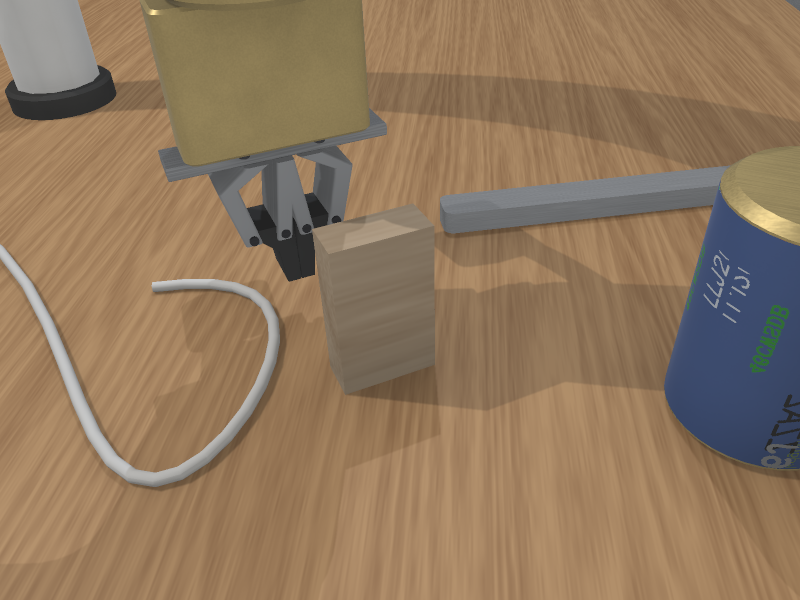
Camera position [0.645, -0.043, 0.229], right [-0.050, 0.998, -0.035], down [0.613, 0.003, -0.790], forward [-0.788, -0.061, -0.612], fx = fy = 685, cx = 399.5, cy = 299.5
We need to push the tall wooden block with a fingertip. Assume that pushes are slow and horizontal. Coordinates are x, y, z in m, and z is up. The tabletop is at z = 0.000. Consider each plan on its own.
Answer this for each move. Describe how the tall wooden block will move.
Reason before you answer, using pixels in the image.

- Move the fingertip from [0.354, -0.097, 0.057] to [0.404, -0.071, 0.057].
Center of mass: [378, 302]
Path: [333, 212] to [376, 271]
The push is 0.057 m up, and the edge of the base is 0.010 m past the center of mass.
Tipping takes table friction over about 0.2, and most tables have more.
Answer: It starts to tip over.

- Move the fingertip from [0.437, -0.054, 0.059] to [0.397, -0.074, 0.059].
Center of mass: [378, 302]
Path: [413, 317] to [371, 260]
The push is 0.059 m up, and the edge of the base is 0.010 m past the center of mass.
Tipping takes table friction over about 0.2, and most tables have more.
Answer: It starts to tip over.
